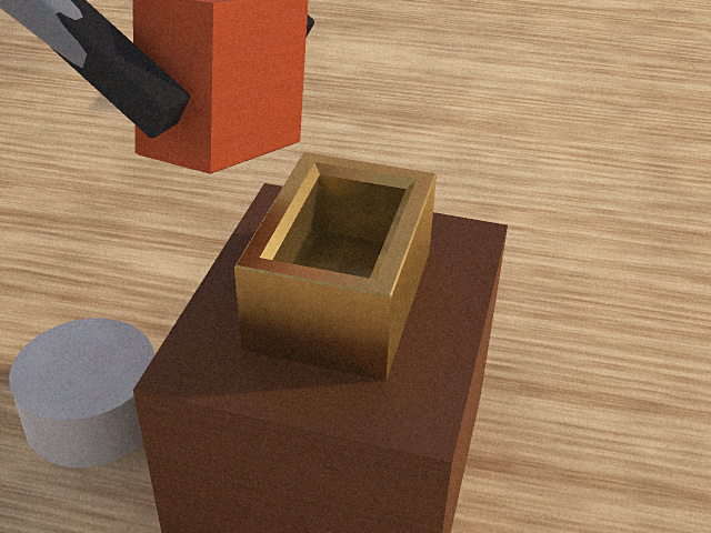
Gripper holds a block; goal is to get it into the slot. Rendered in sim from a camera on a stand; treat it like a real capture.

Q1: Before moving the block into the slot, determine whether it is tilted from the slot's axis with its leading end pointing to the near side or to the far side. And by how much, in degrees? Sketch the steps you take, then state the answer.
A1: If it were straight, the block would be seen about 59° from end-on
It's seen about 74° from end-on
Its tail end leans 74 - 59 = 15° to the far side, so its leading end points to the near side
Answer: Near side, 15°

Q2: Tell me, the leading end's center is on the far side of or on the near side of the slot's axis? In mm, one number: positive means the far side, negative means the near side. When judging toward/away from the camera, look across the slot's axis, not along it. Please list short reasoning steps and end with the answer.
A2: Leading end at (221, 148), slot at (342, 215)
Gap along the axis ≈ 13.8 mm
Pushed straight in, it lands at (226, 199)
Its miss has a component of 20.2 px to the far side
Scale that way ≈ 2.52 px/mm
Offset = 20.2 / 2.52 = 8.0 mm
Answer: 8.0

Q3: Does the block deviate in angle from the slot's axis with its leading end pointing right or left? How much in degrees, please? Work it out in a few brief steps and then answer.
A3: Leading end at (221, 148)
30 mm back along its center line: (224, 10)
If it were straight, that would be at (210, 21)
The difference has a component of 12.2 px right
At about 4.9 px/mm, that's 12.2 / 4.9 = 2.5 mm
Its tail end leans asin(2.5 / 30) = 5° that way, so its leading end points left
Answer: Left, 5°

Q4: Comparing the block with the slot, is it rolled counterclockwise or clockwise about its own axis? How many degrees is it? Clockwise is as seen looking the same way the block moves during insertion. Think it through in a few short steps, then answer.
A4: Across its leading end, its midline runs from (187, 140) to (256, 157)
Matched to the slot, that would run from (182, 142) to (261, 154)
So it's rolled about 15° clockwise
Answer: Clockwise, 15°

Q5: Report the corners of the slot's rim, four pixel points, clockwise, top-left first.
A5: (319, 167), (406, 182), (369, 272), (271, 253)

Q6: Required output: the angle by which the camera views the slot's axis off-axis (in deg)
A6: 54°

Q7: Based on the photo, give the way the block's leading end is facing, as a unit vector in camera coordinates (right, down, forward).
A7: [-0.08, 0.92, 0.39]

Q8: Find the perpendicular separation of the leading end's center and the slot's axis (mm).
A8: 27.8 mm
